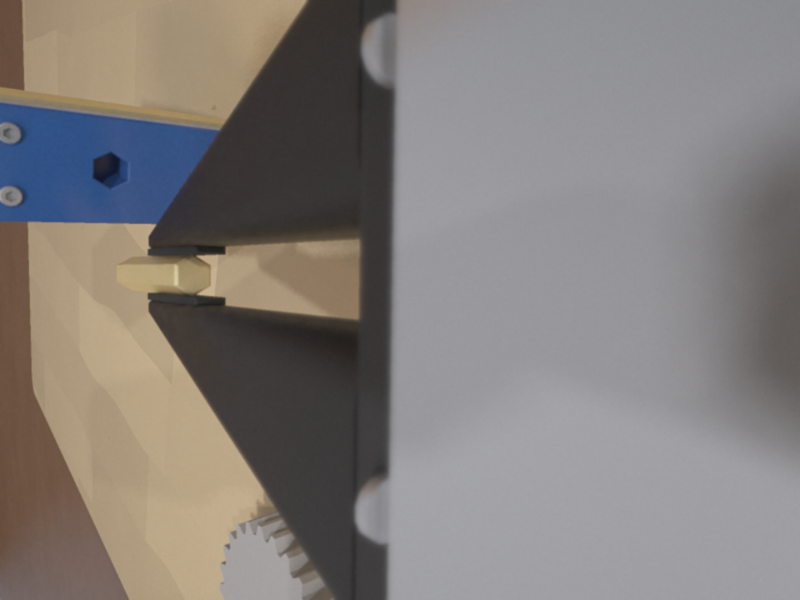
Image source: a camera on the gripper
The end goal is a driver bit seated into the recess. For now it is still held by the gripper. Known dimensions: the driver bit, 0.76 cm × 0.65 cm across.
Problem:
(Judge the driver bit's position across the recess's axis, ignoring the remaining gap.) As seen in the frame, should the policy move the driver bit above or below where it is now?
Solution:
Above

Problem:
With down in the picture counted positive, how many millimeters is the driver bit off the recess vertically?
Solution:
22.2 mm

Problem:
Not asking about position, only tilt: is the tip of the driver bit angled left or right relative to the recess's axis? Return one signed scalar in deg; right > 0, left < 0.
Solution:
-3

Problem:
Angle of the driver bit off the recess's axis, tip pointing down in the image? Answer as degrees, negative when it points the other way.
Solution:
16

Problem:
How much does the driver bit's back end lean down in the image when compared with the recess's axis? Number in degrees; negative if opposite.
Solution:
-16

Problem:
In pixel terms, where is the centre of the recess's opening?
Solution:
[111, 170]

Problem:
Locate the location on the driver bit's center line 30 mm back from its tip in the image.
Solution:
[178, 274]

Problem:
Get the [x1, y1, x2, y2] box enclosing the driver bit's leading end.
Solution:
[118, 260, 144, 287]

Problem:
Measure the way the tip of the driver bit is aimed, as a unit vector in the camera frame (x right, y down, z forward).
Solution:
[-0.64, -0.04, 0.77]

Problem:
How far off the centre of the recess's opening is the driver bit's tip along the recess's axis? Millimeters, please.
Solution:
5.2 mm

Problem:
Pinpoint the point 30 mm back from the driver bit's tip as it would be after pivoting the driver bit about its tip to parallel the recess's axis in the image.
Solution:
[179, 318]

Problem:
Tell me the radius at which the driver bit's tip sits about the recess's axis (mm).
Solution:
22.3 mm
